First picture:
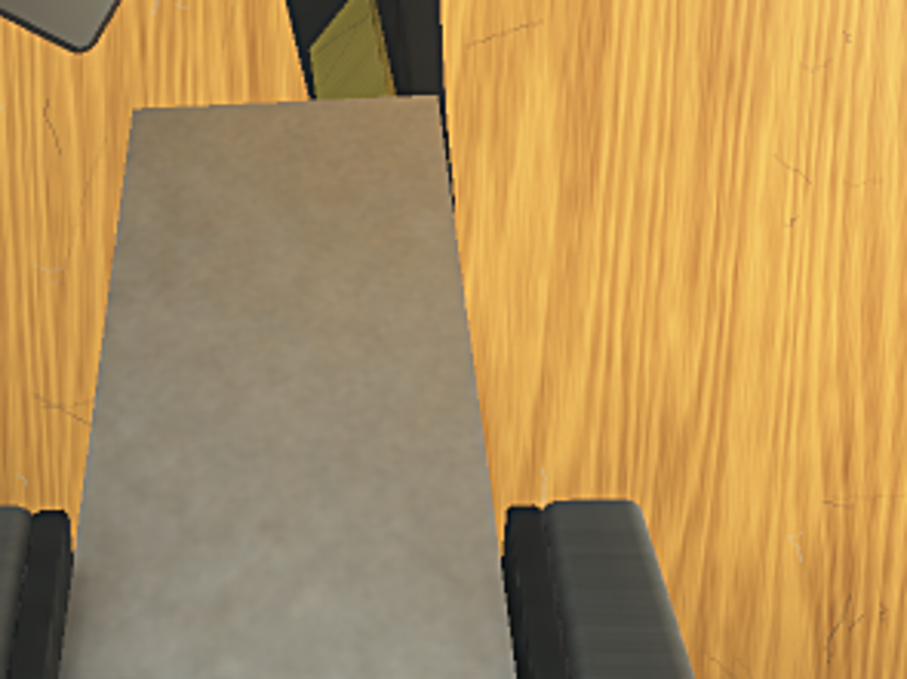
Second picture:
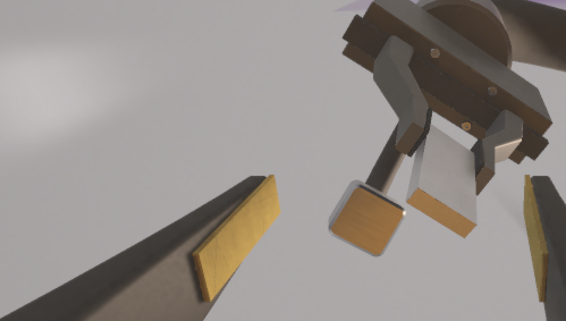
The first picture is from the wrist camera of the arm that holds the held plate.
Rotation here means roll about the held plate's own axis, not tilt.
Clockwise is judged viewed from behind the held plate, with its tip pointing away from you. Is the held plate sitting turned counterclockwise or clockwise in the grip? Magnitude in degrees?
counterclockwise, 3°
